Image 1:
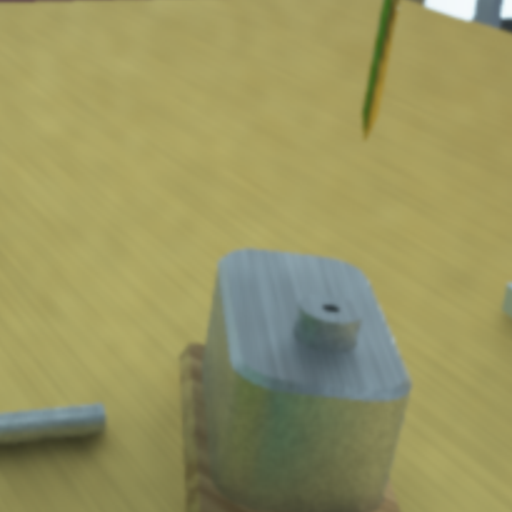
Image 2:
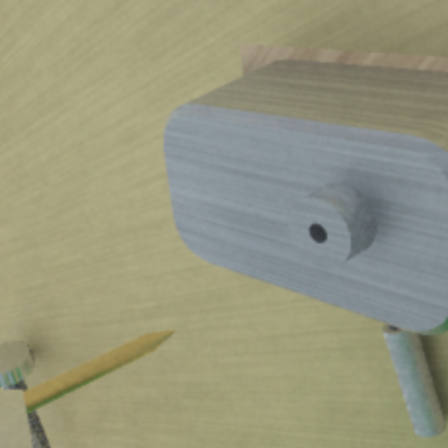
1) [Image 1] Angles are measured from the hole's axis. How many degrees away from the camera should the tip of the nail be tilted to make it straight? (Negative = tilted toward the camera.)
7°
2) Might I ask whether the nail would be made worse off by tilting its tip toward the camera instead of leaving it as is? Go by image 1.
Yes
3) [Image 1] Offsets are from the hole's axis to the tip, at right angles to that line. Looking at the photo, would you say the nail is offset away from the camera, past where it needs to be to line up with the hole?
No
